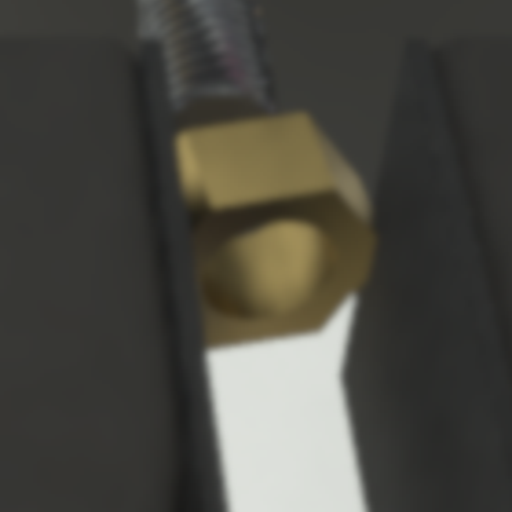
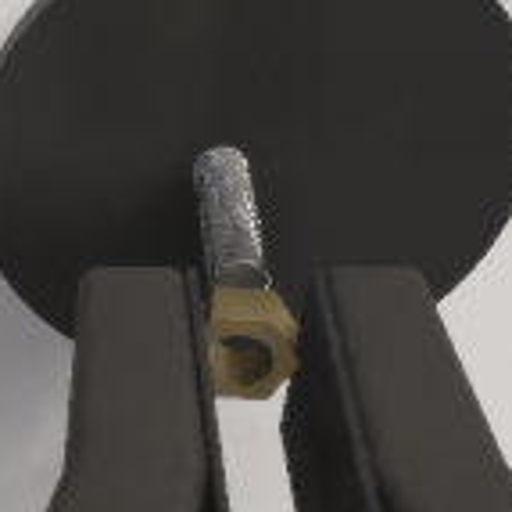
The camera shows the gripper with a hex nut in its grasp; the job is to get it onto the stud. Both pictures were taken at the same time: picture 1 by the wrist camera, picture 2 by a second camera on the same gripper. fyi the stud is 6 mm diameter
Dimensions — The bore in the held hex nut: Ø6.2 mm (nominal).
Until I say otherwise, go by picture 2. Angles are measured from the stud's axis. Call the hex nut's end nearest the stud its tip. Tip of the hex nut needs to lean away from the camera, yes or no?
No

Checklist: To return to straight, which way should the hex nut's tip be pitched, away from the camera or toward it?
The tip should be pitched 4.4° toward the camera.

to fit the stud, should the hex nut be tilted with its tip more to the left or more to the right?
left

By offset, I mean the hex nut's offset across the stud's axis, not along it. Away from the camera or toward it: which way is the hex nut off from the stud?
away

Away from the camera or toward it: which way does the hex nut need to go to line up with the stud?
toward
